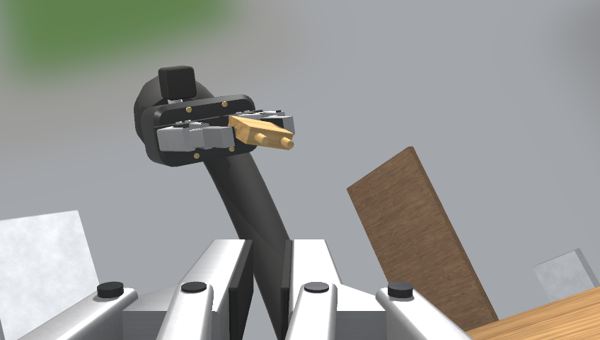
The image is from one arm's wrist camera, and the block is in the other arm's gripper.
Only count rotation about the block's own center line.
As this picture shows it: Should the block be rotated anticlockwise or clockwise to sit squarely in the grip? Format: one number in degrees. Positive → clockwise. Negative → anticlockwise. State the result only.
-18.2
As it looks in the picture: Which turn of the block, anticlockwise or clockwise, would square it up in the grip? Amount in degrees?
Anticlockwise, 18.2 deg
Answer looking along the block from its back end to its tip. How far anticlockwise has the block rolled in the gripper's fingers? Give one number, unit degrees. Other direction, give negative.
18.2
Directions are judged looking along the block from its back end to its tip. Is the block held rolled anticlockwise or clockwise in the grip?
Anticlockwise
